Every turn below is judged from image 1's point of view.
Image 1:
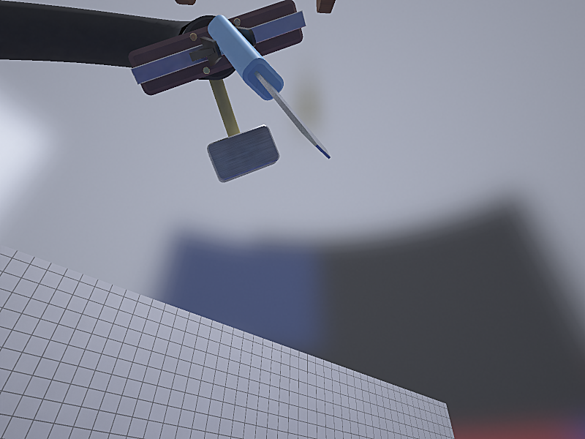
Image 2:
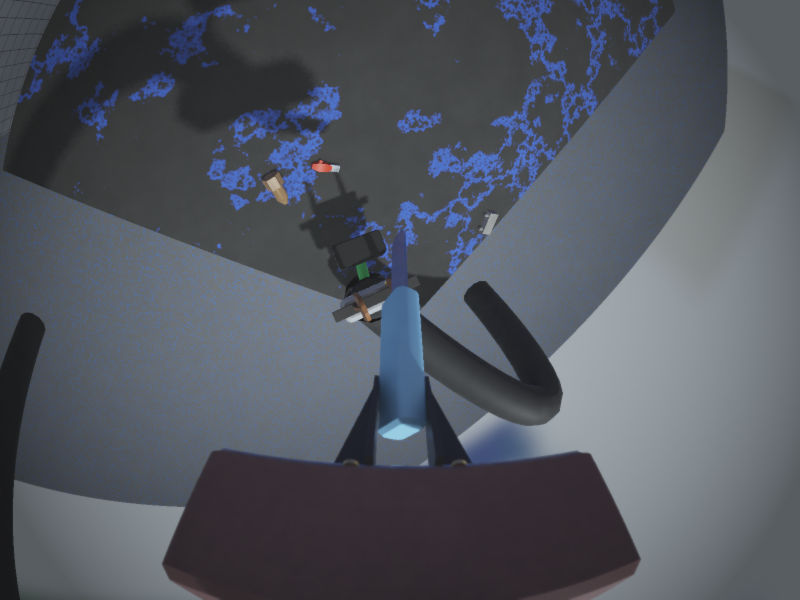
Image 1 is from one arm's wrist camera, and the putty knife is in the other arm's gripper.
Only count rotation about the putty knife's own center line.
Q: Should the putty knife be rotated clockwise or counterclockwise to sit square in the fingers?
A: clockwise
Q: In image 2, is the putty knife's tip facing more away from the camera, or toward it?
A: away
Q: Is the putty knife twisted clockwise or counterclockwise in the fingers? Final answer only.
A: counterclockwise
